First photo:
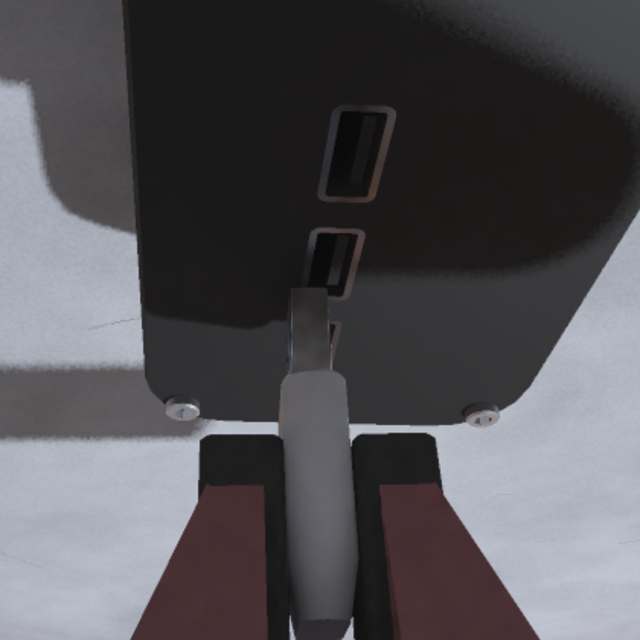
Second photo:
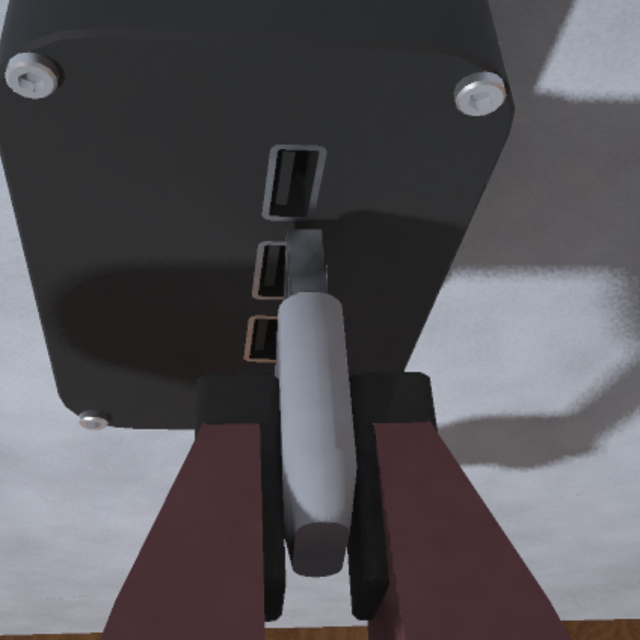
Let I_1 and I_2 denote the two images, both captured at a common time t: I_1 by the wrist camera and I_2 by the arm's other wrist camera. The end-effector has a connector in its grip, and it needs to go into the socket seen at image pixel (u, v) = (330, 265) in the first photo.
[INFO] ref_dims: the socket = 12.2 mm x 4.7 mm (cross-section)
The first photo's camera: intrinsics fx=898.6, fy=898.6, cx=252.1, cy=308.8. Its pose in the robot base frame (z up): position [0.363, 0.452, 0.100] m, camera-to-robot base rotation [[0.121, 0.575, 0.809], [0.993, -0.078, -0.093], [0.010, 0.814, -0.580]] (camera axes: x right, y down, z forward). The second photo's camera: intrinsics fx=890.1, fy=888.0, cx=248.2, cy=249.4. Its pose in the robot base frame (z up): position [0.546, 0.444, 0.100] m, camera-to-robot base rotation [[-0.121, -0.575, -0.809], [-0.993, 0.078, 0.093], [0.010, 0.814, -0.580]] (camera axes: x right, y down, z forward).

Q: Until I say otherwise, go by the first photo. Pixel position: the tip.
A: (305, 311)

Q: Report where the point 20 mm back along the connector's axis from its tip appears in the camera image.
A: (313, 466)

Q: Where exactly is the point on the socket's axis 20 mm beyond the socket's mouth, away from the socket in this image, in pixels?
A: (342, 413)

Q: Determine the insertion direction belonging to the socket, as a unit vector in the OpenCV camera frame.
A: [-0.01, -0.81, 0.58]

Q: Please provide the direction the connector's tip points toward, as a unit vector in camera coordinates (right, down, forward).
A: [-0.02, -0.87, 0.49]

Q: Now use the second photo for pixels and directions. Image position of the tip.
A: (302, 260)

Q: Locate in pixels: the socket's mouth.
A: (278, 271)

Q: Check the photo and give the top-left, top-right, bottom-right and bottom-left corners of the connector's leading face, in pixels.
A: (286, 228), (323, 228), (317, 290), (283, 290)

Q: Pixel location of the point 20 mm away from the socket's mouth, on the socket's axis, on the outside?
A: (283, 409)

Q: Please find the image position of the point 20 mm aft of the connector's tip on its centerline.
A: (310, 396)

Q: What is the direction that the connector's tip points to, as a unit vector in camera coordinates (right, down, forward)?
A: [0.00, -0.75, 0.66]

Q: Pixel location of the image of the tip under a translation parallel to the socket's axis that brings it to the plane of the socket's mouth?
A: (302, 245)

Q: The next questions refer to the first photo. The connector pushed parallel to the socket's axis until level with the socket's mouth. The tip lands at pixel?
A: (304, 295)

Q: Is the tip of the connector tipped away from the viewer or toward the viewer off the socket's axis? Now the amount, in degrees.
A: 6° toward

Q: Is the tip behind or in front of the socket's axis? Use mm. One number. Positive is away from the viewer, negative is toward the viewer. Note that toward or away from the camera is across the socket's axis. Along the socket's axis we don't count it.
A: +5.7

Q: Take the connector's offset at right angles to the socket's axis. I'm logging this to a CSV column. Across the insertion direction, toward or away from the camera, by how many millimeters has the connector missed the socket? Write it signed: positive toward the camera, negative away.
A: -5.7

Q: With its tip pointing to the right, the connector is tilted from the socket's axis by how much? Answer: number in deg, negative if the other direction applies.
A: 0

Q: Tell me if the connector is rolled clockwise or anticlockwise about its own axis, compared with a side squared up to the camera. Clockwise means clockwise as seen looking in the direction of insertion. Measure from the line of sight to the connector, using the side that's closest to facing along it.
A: Clockwise

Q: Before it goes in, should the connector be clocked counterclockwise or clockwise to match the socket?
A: clockwise

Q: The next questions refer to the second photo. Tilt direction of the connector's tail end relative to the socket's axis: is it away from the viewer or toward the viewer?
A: Toward
